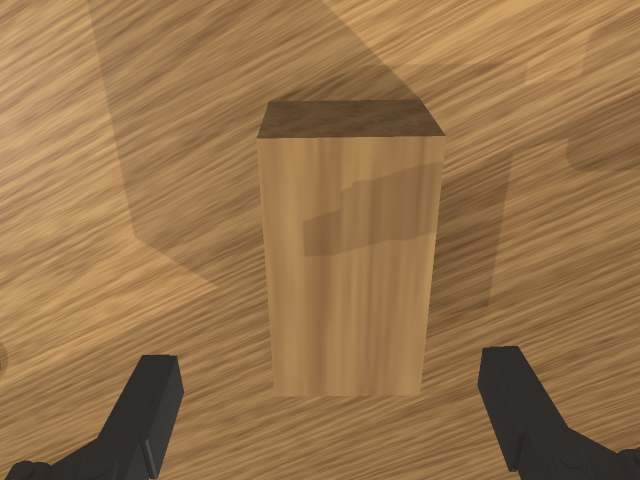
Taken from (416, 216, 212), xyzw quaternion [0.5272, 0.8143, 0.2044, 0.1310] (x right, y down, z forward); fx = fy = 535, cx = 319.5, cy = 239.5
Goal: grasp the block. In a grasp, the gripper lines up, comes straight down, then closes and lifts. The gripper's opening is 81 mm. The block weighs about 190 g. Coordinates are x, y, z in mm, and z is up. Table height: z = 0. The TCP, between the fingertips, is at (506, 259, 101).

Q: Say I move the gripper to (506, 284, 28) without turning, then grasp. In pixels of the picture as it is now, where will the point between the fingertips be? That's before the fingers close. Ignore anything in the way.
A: (384, 264)

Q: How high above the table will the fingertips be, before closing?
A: 28 mm

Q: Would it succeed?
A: No
